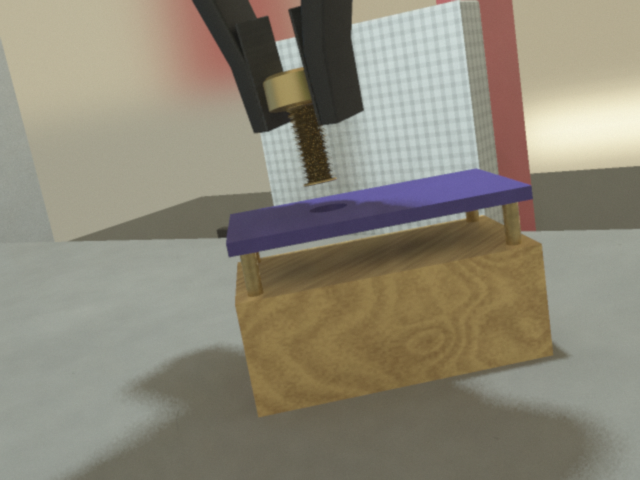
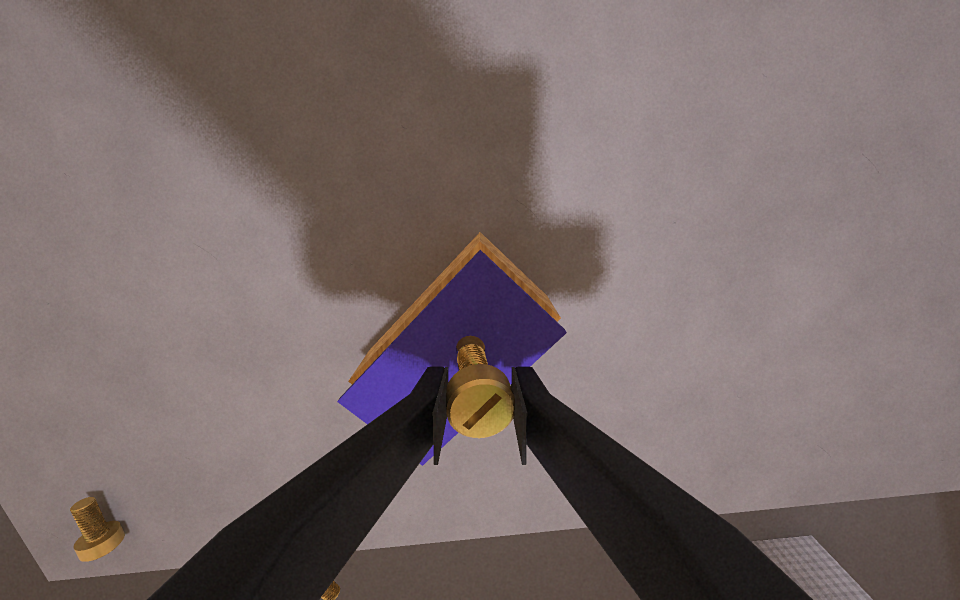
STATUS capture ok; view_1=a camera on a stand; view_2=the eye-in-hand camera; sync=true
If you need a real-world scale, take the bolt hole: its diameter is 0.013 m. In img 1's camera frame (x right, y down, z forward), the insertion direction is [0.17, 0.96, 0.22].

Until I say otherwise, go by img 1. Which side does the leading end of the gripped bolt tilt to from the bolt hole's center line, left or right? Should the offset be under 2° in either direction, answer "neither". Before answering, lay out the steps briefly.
Leading end at x=320, y=183
30 mm back along its center line: x=300, y=95
If it were straight, that would be at x=305, y=93
The difference has a component of 4.5 px left
At about 3.03 px/mm, that's 4.5 / 3.03 = 1.5 mm
Its back end leans asin(1.5 / 30) = 3° that way, so its leading end points right
=> right

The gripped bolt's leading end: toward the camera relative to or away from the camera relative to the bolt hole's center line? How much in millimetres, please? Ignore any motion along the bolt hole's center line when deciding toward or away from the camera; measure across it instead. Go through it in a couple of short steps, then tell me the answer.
Img 1: leading end at x=320, y=183, bolt hole at x=328, y=208
Img 2: leading end at x=471, y=355, bolt hole at x=470, y=349
Let g be the gap along the axis, d the offset away from img 1's camera, and s the offset to the right in img 1
s ≈ -1.1 mm
In img 1 it looks 8.6 mm out along the axis: 0.98 g + 0.18 d = 8.6
In img 2 it looks 0.4 mm across the axis (right is positive): 0.71 d - 0.7 s = 0.4
Solving: g = 8.9 mm, d = -0.5 mm
=> 0.5 mm toward

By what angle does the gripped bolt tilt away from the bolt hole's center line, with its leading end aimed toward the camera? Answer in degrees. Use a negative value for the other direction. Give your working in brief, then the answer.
If it were straight, the gripped bolt would be seen about 82° from end-on
It's seen about 89° from end-on
Its back end leans 89 - 82 = 7° away from the camera, so its leading end points toward the camera
=> +7
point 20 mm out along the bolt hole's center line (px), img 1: x=318, y=149
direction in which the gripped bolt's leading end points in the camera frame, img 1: [0.22, 0.97, 0.10]
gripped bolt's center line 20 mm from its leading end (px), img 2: x=476, y=382
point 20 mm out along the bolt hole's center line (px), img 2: x=469, y=370
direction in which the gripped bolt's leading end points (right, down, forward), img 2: [-0.12, -0.34, 0.93]
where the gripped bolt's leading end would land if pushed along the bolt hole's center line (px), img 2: x=471, y=347
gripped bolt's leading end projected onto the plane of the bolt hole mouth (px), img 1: x=325, y=208

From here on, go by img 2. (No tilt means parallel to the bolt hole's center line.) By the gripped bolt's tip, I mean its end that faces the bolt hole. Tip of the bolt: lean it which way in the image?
Right
